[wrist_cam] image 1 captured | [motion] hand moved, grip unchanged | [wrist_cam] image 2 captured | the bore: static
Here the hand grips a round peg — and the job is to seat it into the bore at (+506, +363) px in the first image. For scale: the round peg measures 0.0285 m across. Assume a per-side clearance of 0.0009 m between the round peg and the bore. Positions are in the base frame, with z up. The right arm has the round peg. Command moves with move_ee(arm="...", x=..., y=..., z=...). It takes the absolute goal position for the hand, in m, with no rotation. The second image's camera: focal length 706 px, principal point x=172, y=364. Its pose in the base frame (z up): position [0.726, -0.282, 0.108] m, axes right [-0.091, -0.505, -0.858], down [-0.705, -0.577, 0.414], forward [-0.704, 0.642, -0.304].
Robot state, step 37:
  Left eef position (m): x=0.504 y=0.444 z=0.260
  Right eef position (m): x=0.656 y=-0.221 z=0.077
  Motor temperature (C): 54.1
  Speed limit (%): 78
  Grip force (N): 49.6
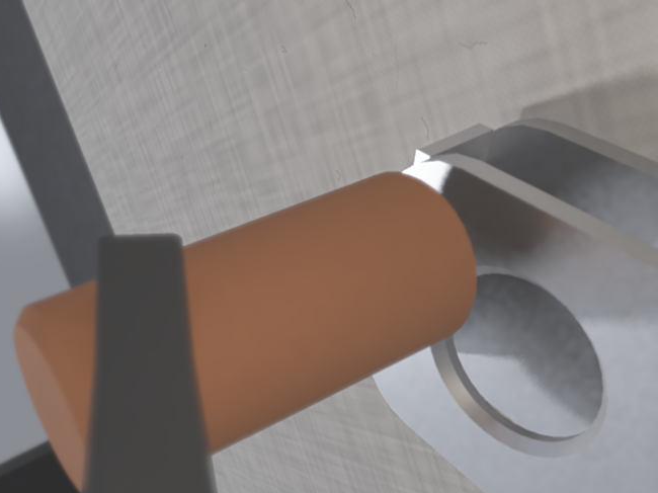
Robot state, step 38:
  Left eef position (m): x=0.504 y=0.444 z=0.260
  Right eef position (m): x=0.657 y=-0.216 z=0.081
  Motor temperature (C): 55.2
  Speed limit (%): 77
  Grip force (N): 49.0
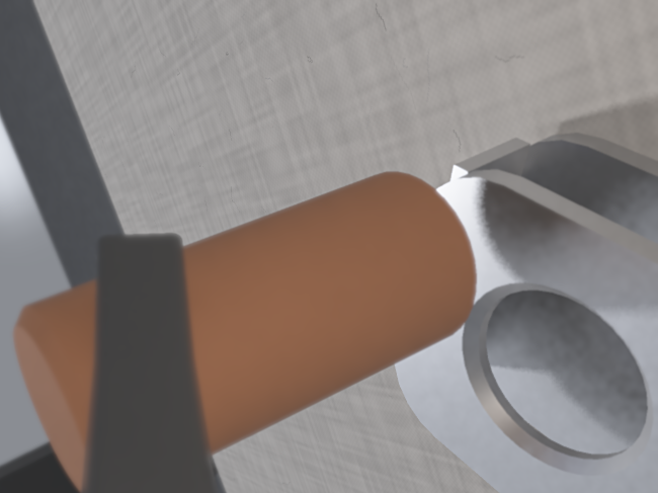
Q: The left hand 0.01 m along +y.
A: move_ee(arm="left", x=0.504, y=0.454, z=0.260)
